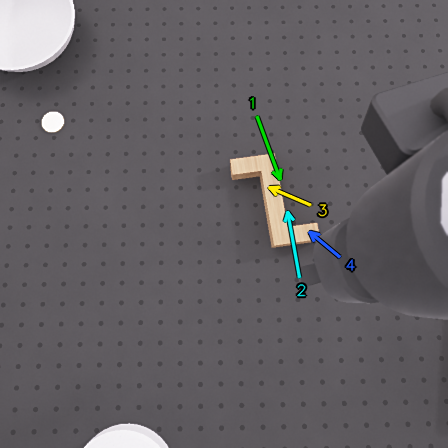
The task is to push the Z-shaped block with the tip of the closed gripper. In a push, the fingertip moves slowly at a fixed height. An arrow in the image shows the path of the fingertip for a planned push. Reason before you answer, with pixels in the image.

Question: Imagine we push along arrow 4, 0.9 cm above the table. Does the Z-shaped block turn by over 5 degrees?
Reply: Center of mass: (273, 200)
Path: (339, 256) to (310, 232)
Looking along the push, its line passes 0.1 cm left of the center of mass.
That leaves almost no lever to turn it.
Answer: No.
